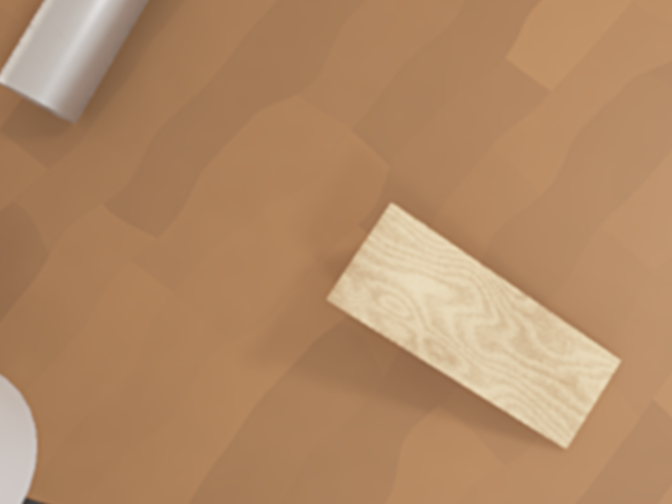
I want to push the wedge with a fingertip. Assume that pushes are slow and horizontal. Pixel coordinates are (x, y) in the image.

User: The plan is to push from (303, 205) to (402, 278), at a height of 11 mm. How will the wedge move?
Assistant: It slides along with almost no turn.
